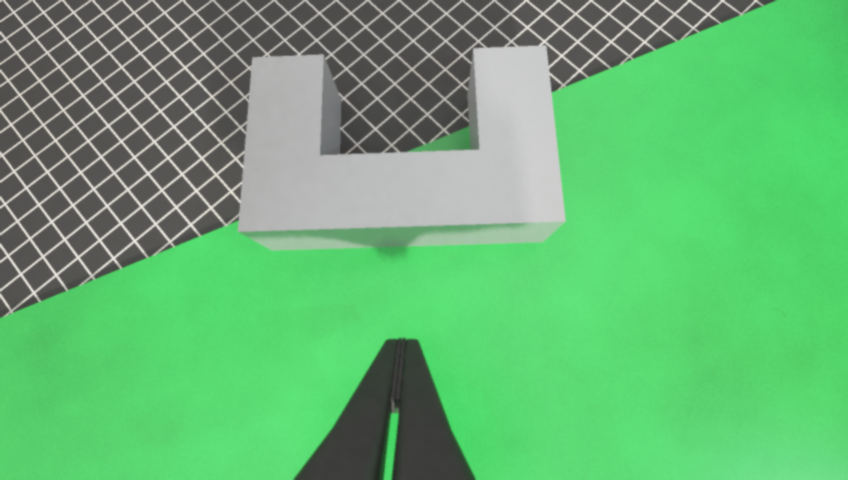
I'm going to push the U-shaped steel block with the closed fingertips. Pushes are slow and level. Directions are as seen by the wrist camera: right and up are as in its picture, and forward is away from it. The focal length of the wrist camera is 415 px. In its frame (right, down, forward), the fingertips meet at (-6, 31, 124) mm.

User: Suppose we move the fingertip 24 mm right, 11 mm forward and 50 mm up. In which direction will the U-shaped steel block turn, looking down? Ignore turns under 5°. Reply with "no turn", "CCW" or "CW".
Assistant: CCW

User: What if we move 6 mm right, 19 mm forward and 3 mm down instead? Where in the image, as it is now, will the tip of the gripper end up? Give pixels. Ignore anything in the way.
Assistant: (422, 338)

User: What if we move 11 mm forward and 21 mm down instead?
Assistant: (404, 401)

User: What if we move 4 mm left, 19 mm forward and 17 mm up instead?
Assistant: (393, 282)

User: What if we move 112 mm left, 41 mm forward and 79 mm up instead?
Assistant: (124, 119)
